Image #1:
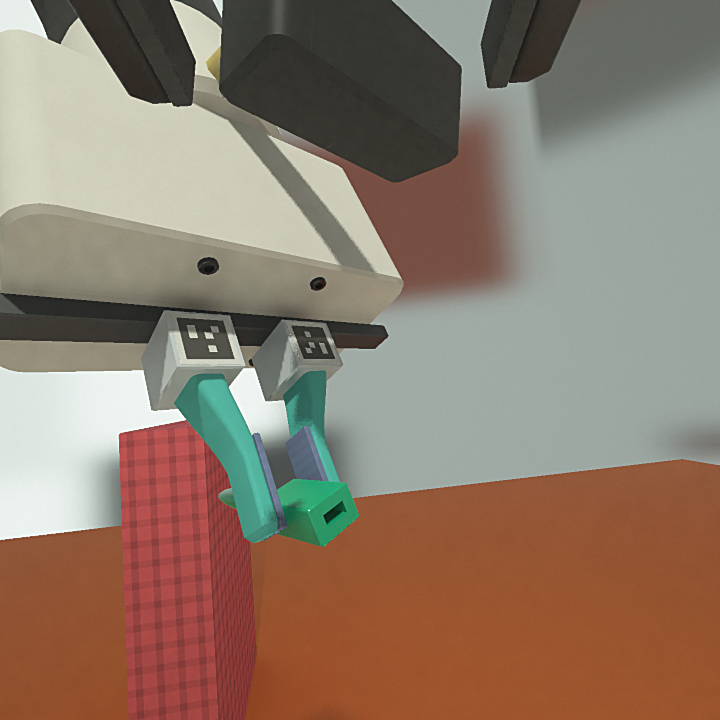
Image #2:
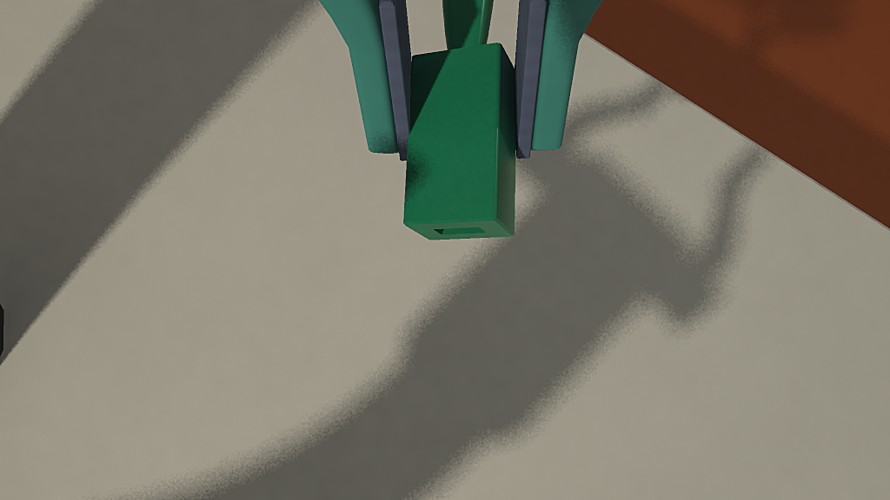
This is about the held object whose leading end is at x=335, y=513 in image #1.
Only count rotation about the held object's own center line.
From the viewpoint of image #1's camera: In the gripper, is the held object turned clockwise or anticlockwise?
anticlockwise
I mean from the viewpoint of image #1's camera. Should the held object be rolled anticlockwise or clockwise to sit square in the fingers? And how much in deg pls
18.2° clockwise
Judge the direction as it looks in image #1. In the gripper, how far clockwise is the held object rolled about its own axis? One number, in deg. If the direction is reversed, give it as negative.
-18.2
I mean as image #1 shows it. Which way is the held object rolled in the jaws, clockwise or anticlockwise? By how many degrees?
18.2° anticlockwise
